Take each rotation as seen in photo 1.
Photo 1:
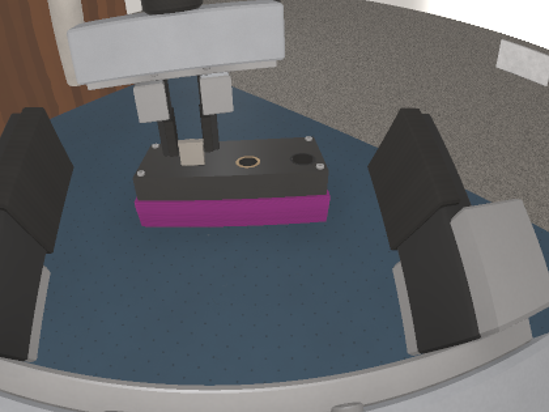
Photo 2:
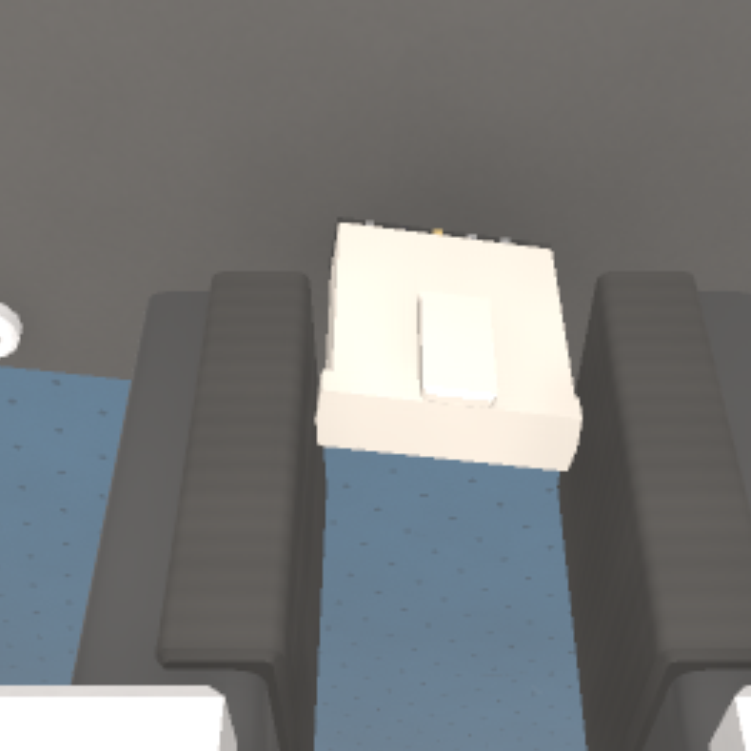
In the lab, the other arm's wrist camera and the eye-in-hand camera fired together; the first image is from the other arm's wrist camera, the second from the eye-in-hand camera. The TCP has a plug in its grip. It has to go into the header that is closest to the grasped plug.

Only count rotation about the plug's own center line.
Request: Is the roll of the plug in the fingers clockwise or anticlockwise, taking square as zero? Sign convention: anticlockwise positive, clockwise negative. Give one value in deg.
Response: -10

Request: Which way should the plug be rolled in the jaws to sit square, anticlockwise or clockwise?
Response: anticlockwise
